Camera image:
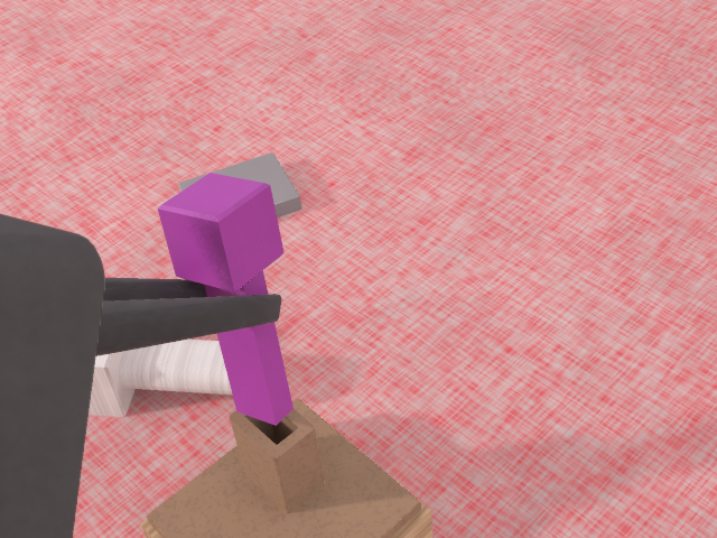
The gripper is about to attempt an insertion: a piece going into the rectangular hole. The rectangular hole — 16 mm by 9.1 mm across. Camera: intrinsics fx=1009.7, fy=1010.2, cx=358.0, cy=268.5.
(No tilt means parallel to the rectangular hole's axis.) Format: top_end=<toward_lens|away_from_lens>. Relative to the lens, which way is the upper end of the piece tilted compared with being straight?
top_end=away_from_lens
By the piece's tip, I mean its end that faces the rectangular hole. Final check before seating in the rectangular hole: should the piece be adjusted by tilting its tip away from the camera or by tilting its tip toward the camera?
It should be adjusted by tilting its tip 15° away from the camera.
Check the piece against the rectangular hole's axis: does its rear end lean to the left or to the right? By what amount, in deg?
0°
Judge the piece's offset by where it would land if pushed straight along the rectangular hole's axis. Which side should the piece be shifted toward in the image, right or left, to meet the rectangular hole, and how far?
Right, 1.1 mm
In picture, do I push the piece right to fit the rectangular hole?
Yes
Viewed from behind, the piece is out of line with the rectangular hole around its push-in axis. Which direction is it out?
Counterclockwise
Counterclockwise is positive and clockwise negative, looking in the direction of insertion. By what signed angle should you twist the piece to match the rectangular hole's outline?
-14°
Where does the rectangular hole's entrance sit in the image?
(271, 421)
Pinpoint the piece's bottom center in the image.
(265, 412)
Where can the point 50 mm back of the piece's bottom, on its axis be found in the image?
(233, 276)
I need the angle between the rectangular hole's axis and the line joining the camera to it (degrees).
37°
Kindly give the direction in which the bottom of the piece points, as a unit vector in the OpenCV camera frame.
[0.14, 0.85, 0.51]
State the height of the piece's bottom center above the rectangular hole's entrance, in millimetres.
6.3 mm
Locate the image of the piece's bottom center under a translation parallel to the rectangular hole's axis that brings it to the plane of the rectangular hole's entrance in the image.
(268, 424)
